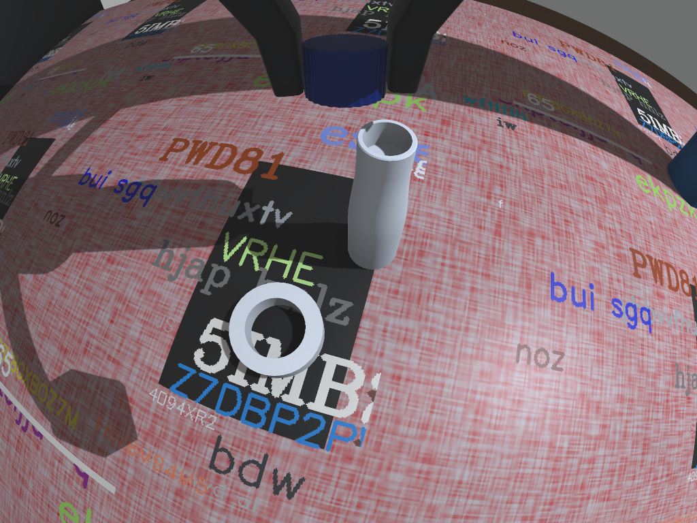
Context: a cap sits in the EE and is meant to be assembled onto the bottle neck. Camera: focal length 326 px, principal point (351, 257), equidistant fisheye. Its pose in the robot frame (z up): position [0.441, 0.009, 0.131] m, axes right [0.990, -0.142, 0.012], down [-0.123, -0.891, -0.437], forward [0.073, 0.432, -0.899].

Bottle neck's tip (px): (387, 138)
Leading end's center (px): (345, 91)
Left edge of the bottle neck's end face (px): (356, 135)
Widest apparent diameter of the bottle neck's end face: 61 px
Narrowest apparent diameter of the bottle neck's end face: 40 px
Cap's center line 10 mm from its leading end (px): (345, 61)
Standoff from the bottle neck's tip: 12.0 mm
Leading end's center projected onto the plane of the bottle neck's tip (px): (345, 120)
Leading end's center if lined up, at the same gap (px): (391, 108)
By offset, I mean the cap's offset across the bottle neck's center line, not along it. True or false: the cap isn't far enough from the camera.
False
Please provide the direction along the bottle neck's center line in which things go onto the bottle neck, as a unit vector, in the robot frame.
[0.00, 0.00, -1.00]
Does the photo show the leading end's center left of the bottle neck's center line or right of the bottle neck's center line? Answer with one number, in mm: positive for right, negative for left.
-14.0
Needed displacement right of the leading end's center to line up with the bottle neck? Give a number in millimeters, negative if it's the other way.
14.0
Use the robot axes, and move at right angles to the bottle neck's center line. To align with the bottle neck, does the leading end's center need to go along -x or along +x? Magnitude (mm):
12.2 mm +x
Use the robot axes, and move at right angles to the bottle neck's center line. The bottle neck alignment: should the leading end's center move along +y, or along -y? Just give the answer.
-y
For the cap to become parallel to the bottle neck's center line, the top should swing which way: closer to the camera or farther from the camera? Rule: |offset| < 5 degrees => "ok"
Closer
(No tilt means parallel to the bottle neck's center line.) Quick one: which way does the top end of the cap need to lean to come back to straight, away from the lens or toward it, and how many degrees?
Toward the lens, 13.3°
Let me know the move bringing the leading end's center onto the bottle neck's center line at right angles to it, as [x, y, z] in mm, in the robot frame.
[12.2, -10.1, 0.0]
